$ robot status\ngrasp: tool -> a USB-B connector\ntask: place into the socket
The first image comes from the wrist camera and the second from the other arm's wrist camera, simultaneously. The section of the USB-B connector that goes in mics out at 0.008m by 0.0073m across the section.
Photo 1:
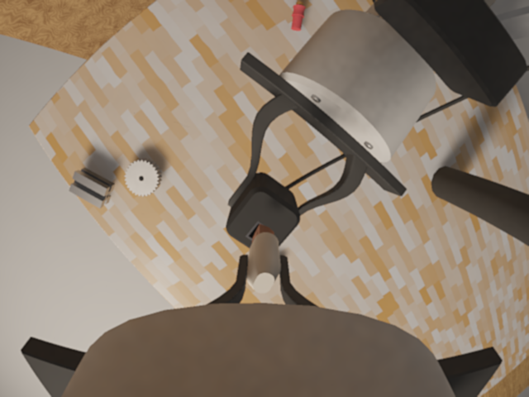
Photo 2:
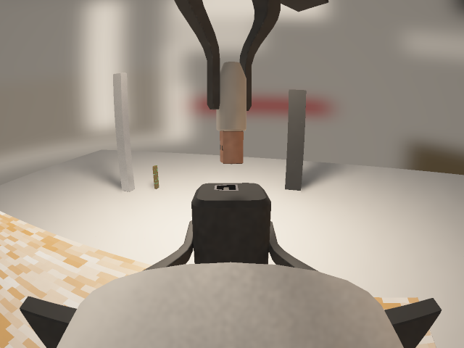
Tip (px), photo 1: x=263, y=234
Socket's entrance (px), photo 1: x=259, y=234
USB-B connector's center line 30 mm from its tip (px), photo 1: x=263, y=271
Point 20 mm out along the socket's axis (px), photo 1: x=259, y=255
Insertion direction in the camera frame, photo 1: [0.00, -0.34, 0.94]
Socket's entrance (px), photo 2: x=226, y=187
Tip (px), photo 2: x=230, y=162
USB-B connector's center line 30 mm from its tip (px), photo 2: x=231, y=82
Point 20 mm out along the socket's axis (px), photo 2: x=226, y=138
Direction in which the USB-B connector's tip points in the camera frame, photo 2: [0.00, 0.98, 0.19]
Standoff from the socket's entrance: 11.1 mm
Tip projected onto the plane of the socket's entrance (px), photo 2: x=230, y=191
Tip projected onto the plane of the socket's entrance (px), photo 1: x=263, y=223
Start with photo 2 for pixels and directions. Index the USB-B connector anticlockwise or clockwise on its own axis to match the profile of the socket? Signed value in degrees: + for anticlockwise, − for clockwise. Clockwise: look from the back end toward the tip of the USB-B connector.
-13
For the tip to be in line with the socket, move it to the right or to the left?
Left
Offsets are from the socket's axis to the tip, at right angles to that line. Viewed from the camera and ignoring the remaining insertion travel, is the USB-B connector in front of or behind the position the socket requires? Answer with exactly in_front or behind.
in_front
